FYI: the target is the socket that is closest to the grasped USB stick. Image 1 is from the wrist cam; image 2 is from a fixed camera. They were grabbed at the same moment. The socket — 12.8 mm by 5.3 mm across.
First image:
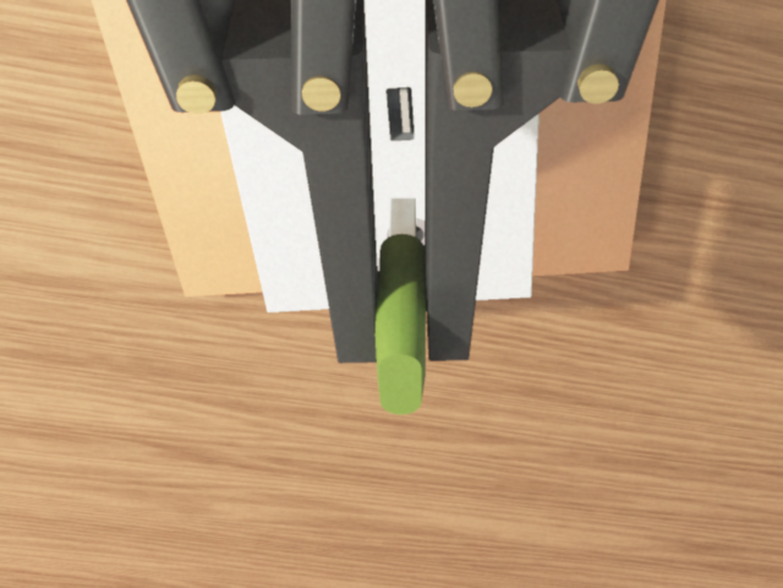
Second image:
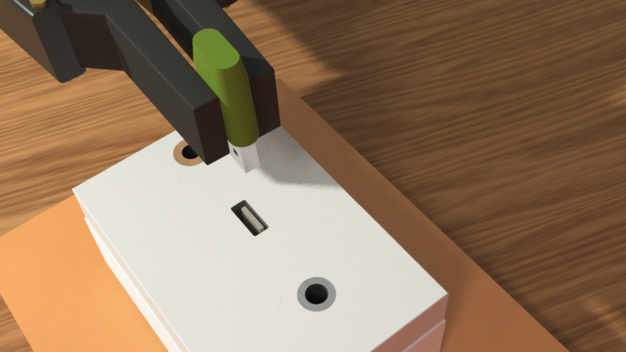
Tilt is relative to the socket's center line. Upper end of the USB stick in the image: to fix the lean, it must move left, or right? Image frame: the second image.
right

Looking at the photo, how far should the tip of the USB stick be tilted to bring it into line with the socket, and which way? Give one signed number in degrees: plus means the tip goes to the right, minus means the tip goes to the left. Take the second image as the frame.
-2°

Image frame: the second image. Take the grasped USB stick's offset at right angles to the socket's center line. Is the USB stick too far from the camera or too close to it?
Too close to the camera, by 2.0 mm.

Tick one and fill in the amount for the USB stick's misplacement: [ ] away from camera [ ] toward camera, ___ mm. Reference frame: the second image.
Toward camera, 2.0 mm

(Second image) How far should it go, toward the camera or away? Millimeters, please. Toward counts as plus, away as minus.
-2.0 mm

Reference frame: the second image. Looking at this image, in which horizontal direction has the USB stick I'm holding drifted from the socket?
To the right.

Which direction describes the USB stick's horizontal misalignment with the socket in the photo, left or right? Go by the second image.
Right

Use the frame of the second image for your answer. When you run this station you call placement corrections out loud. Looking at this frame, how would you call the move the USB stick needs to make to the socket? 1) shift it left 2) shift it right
1

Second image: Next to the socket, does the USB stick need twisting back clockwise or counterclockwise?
counterclockwise
